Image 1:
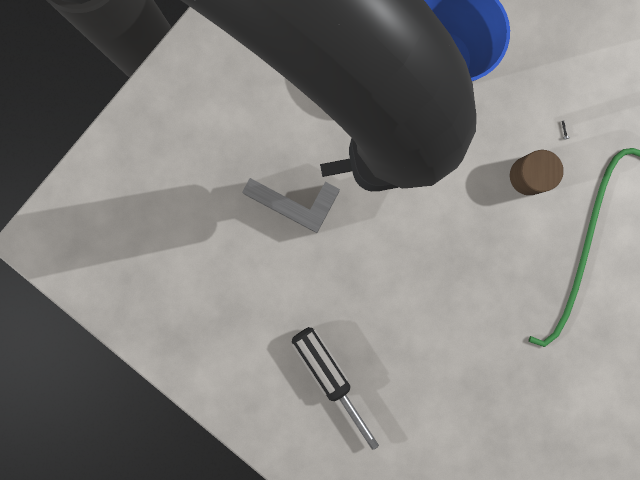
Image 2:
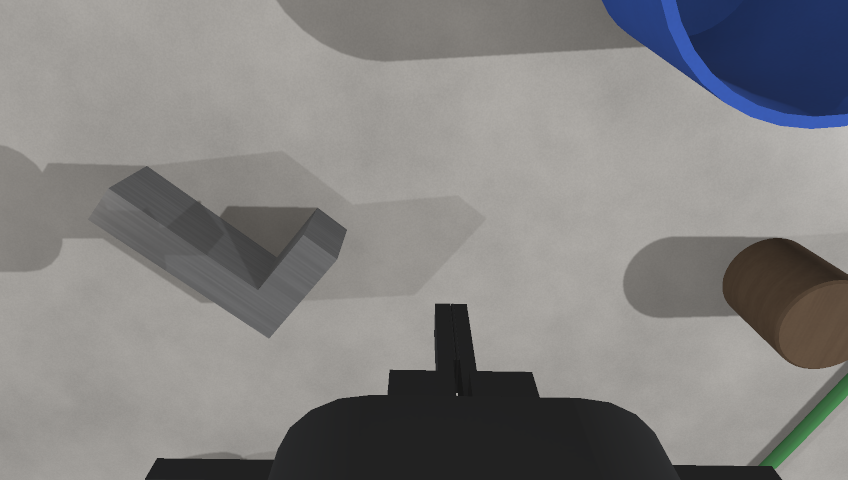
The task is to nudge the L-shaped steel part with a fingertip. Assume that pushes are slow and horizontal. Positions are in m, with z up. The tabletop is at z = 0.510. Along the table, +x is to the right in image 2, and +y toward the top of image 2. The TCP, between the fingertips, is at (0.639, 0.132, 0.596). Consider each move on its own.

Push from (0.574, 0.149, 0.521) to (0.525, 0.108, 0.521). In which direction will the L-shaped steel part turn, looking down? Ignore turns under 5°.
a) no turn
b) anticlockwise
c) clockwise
b

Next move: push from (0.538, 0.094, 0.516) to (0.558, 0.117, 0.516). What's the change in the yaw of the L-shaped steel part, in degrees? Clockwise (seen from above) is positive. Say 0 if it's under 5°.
-22

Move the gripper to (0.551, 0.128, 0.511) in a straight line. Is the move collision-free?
No

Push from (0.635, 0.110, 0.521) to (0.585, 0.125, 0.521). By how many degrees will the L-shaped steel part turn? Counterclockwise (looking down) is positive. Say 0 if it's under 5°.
11

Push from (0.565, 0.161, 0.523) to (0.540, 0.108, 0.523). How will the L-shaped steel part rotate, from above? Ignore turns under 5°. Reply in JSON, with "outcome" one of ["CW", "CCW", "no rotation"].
{"outcome": "CCW"}

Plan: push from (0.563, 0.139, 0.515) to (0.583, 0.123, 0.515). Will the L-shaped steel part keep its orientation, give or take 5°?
No

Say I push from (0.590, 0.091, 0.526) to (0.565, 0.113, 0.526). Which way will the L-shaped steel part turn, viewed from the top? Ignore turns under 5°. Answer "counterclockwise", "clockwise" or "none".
none

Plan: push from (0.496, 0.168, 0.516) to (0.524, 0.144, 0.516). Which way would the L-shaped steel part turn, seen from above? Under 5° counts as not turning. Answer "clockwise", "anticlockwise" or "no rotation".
no rotation

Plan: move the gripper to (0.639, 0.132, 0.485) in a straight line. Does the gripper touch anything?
Yes

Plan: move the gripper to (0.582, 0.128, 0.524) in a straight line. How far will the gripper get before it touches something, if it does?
About 0.070 m

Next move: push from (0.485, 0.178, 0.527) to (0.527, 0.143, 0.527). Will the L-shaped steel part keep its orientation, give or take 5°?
Yes.

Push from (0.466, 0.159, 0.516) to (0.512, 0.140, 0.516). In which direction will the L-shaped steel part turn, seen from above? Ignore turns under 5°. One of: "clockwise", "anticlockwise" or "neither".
neither

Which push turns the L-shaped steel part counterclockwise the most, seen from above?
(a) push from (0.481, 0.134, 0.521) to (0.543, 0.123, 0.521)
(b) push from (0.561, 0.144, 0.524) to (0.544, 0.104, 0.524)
(b)
